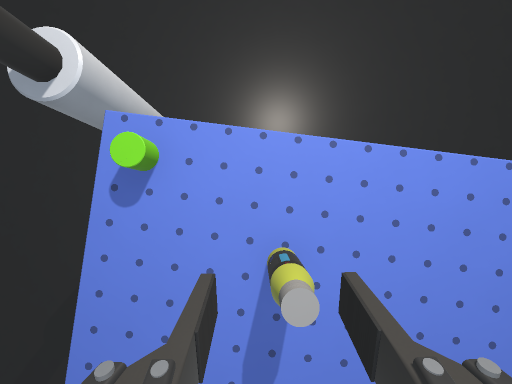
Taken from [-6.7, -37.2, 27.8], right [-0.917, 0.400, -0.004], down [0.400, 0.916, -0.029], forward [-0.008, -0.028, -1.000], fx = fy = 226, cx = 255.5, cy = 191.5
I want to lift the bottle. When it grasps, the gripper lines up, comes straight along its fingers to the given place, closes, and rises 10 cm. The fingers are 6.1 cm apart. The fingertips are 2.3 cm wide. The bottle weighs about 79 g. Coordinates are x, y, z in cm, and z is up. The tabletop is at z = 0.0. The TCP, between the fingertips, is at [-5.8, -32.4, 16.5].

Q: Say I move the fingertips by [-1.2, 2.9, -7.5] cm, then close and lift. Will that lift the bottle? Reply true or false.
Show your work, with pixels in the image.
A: Open fingertips: [260, 282] and [334, 282]
Their height above the table: 9.0 cm
Way in: clear.
The fingers overlap it by 2.6 cm from their tips.
Width at the pads: 3.1 cm
Once gripped, the pads press on it about 20° from head-on.
Weight: about 79 g
Center of mass: [288, 277]
The pads can hold that.
Answer: true
